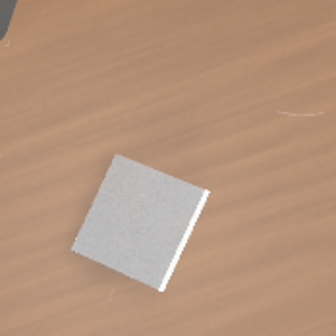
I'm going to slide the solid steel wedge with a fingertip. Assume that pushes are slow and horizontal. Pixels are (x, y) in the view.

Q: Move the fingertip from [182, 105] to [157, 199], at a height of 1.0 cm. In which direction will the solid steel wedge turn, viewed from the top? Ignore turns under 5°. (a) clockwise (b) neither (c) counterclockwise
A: b
